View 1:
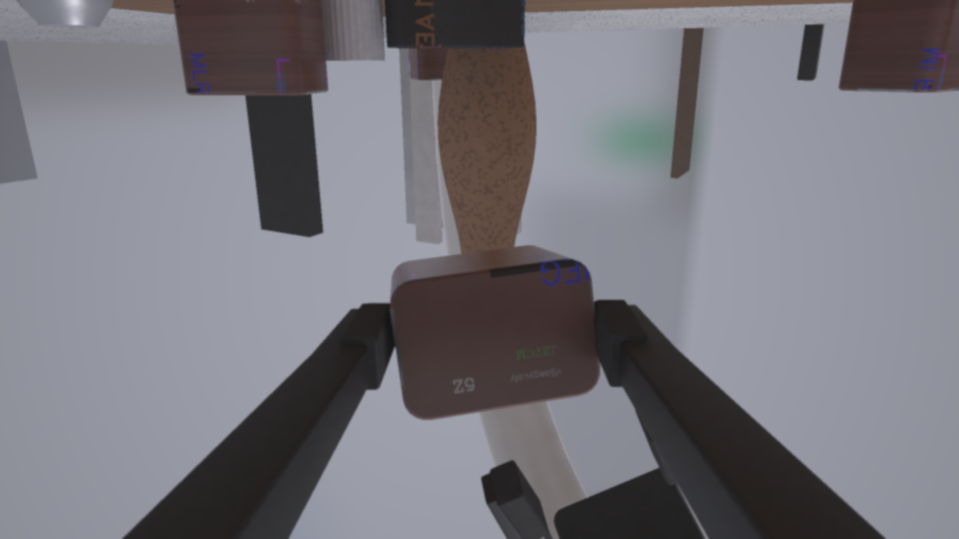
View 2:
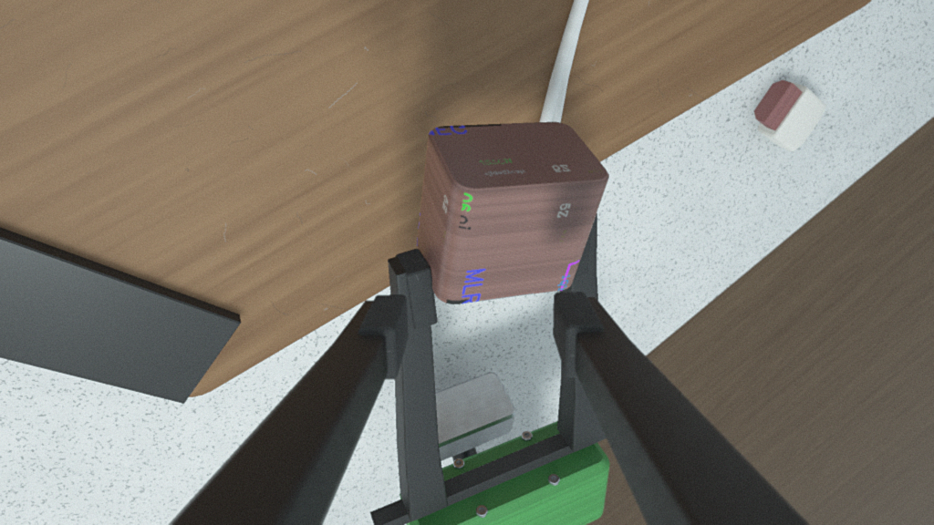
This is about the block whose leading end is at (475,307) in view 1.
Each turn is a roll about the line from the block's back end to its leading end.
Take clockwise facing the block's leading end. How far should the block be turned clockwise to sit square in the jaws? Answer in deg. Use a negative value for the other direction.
-6

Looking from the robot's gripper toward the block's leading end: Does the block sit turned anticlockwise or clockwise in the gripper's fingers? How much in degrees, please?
6° anticlockwise

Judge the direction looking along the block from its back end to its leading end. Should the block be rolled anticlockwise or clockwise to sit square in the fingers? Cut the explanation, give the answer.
Clockwise

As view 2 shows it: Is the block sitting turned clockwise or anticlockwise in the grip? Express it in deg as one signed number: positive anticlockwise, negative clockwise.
-6
